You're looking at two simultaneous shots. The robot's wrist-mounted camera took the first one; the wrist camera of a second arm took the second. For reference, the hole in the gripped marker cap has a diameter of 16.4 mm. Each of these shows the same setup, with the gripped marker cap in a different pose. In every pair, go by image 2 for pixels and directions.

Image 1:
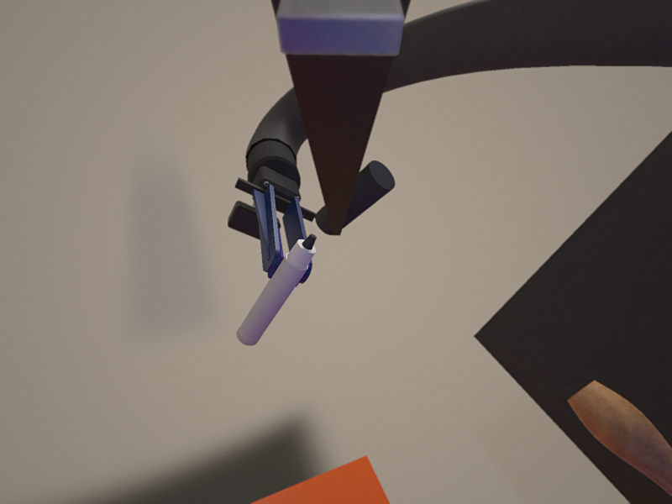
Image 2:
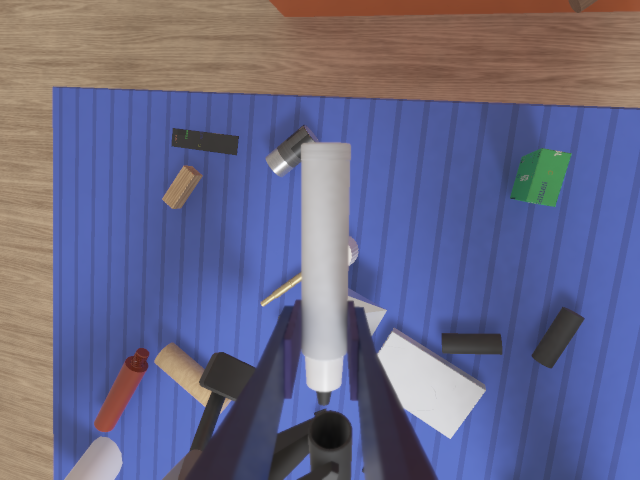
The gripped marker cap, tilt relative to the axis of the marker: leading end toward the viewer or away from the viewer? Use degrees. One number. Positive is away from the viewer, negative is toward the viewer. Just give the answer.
-25.0
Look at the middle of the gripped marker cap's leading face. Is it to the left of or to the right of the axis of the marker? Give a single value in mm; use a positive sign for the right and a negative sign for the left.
2.8
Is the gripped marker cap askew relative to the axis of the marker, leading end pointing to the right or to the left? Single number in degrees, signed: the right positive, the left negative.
-1.3
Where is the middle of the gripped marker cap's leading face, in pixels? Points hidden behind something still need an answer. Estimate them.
(330, 430)
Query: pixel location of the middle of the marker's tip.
(323, 402)
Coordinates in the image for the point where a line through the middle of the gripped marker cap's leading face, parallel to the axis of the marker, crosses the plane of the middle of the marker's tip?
(330, 402)
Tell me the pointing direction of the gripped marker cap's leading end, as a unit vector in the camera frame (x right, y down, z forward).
[-0.03, -0.82, -0.57]
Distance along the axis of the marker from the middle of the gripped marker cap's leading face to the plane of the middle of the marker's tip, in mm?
12.5 mm

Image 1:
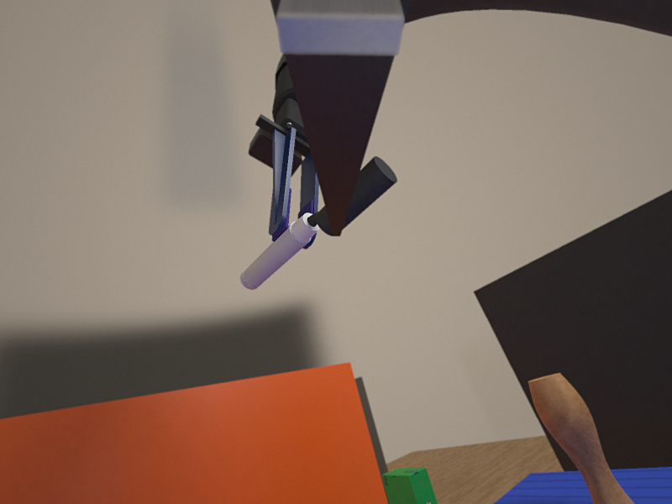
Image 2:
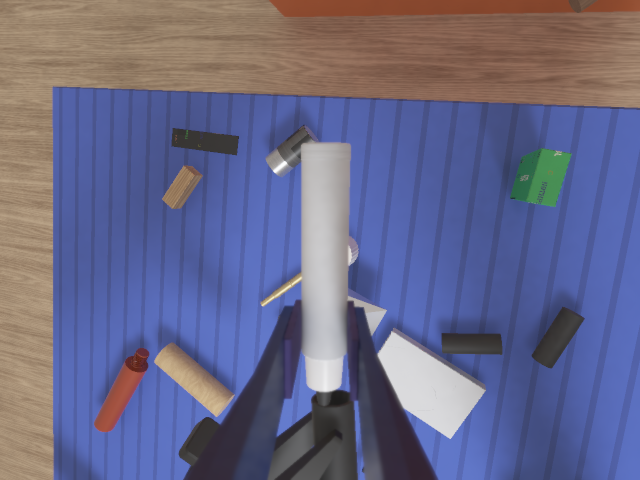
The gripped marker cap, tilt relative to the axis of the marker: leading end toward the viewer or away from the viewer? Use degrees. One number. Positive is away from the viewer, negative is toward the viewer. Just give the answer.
7.3
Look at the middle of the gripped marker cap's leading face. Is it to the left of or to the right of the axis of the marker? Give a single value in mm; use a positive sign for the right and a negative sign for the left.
3.7
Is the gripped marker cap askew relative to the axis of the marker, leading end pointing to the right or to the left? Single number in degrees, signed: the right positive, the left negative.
-3.4
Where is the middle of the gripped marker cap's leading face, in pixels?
(332, 397)
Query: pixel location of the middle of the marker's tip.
(323, 402)
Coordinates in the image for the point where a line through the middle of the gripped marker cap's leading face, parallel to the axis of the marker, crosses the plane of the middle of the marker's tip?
(332, 391)
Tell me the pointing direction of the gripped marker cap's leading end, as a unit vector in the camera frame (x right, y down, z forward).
[-0.05, -1.00, -0.04]
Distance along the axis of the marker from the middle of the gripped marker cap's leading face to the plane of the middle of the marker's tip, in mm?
2.8 mm
